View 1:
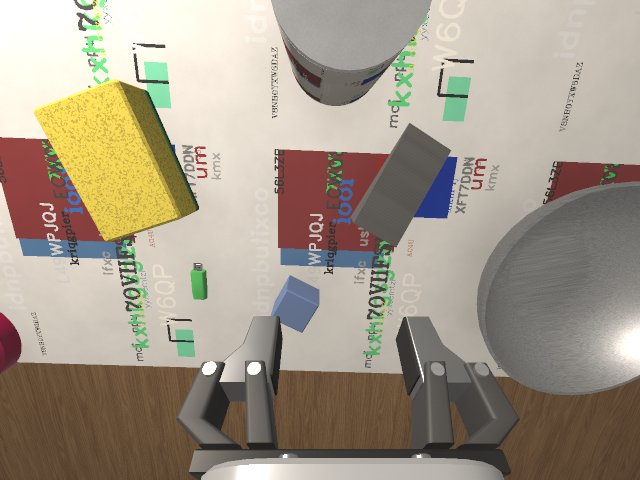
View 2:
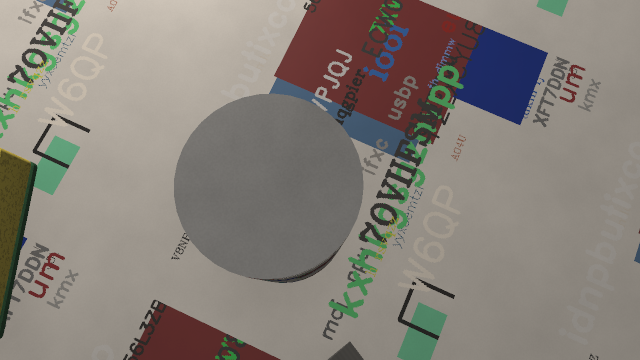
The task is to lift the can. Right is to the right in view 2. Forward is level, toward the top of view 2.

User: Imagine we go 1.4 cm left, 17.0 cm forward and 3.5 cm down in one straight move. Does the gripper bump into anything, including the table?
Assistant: No
